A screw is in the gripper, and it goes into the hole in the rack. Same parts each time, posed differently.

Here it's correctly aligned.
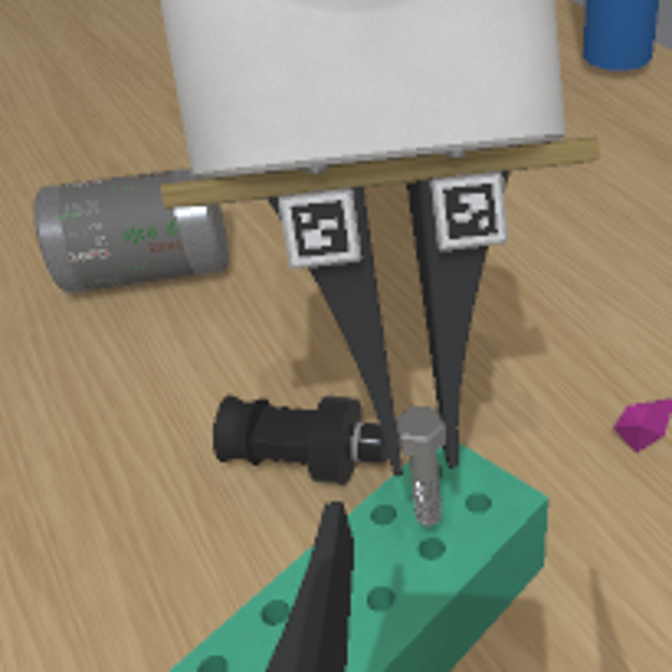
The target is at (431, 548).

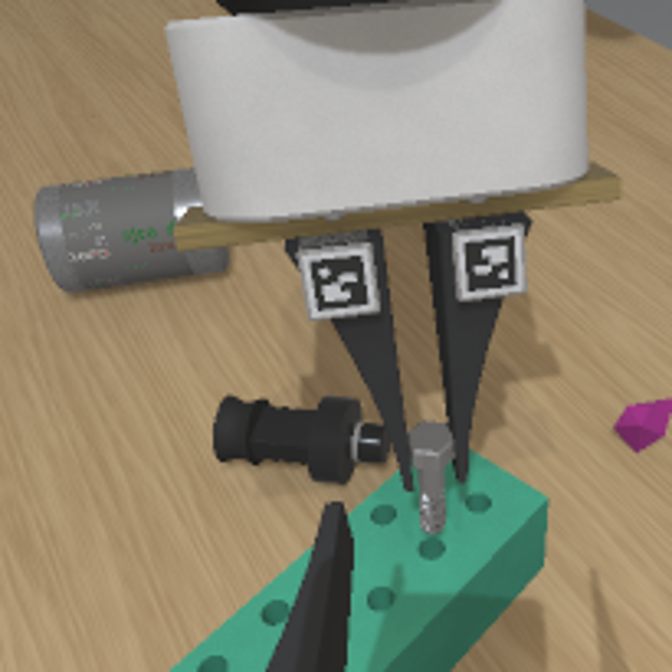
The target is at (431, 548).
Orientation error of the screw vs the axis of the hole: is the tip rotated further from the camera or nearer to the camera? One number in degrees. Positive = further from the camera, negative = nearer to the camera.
1
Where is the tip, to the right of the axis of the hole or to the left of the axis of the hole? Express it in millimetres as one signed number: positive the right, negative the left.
1
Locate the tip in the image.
(432, 524)
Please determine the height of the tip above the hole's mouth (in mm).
8

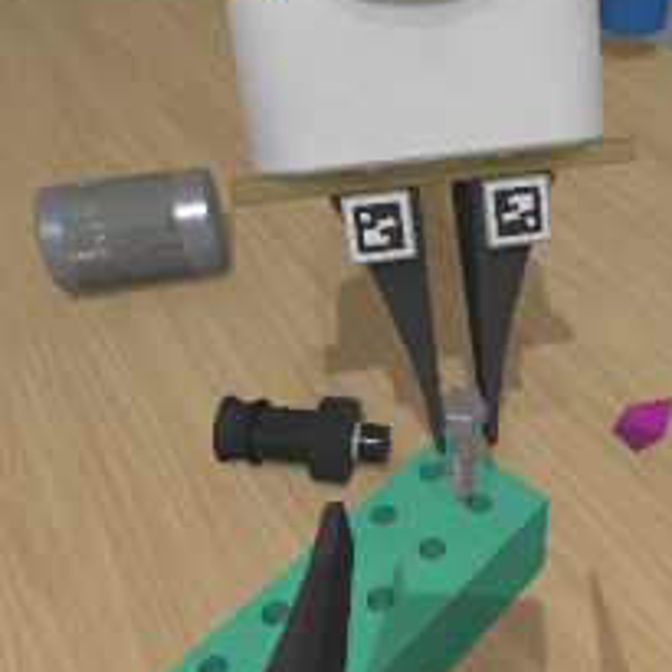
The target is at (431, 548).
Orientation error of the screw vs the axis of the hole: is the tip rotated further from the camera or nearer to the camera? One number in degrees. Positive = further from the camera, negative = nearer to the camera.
3
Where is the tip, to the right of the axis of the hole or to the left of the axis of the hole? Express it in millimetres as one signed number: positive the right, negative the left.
12
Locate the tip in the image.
(463, 487)
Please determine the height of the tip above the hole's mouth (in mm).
9

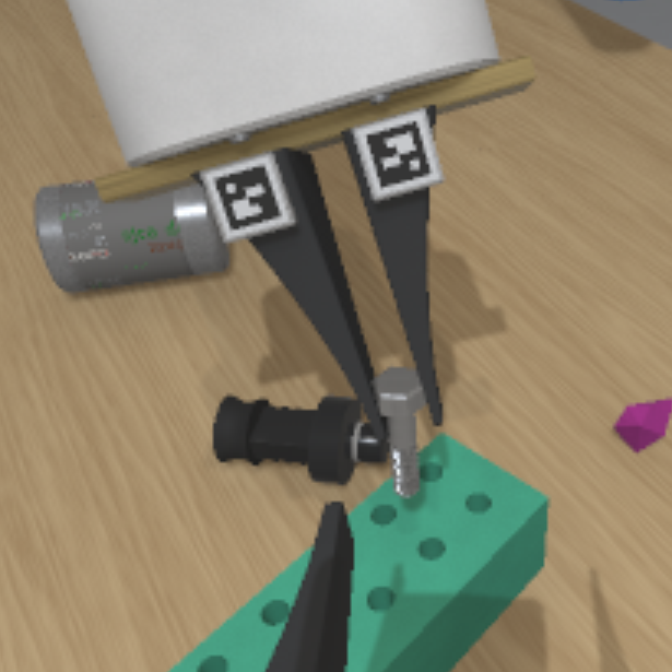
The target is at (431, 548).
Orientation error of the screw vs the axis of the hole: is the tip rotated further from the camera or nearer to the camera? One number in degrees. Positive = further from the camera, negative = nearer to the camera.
-2
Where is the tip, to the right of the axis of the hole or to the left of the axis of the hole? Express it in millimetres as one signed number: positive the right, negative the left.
-6
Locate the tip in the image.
(406, 487)
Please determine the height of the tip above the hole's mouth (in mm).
29

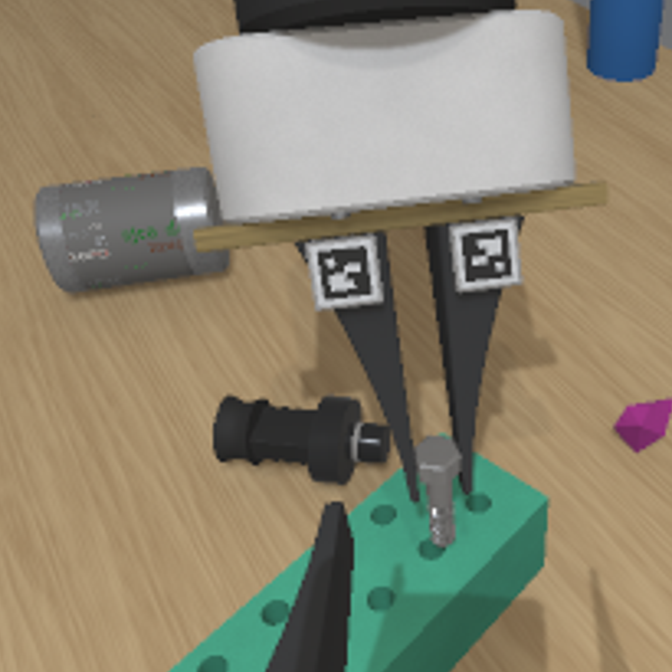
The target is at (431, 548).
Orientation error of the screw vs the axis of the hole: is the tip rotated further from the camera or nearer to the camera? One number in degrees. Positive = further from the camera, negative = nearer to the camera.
1
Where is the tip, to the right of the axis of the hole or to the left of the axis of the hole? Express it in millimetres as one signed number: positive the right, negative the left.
4
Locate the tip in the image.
(443, 537)
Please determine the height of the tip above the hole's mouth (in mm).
3

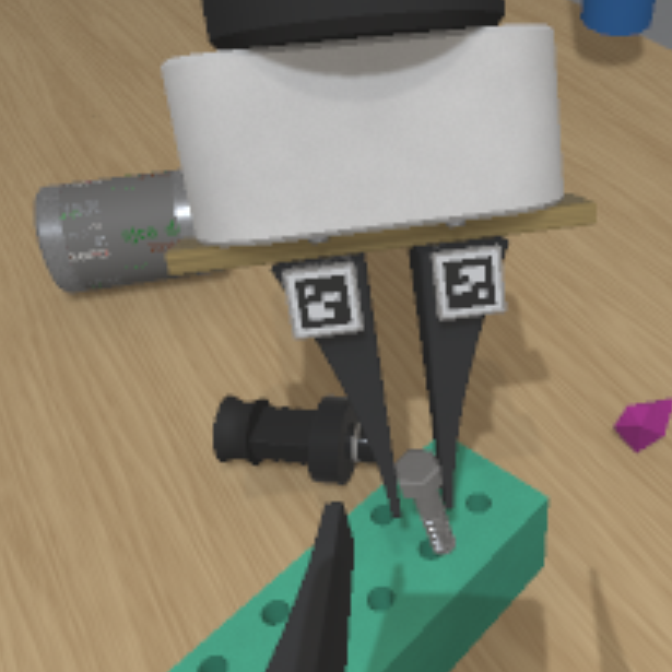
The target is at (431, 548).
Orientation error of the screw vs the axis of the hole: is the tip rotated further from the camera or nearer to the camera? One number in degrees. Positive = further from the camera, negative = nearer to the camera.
2
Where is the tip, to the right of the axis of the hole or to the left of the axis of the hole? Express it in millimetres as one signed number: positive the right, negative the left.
4
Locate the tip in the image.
(444, 544)
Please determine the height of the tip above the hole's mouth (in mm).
1

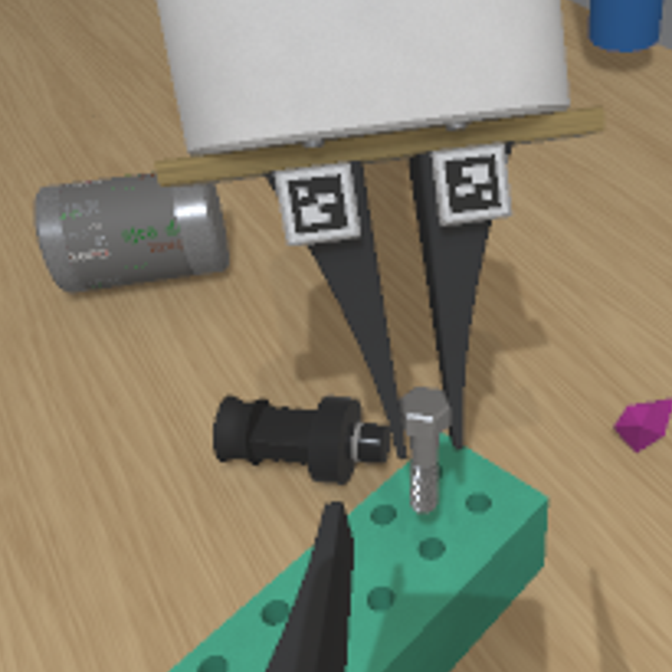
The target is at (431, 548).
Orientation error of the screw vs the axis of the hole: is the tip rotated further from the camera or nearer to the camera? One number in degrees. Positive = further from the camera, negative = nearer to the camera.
-2
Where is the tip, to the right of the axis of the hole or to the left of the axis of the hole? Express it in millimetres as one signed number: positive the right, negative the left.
-1
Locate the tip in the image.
(423, 503)
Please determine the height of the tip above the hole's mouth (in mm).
25

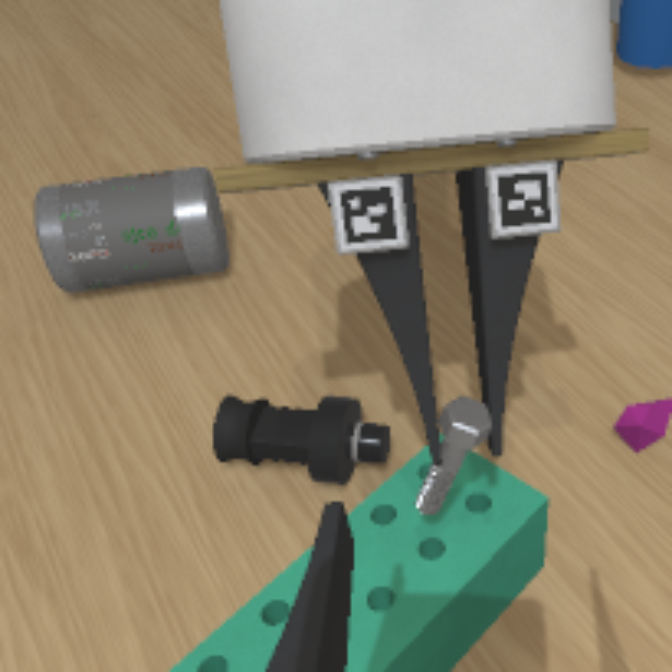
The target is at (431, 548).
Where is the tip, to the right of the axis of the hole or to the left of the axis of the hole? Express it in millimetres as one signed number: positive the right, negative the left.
0
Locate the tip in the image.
(427, 505)
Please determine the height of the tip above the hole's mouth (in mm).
21
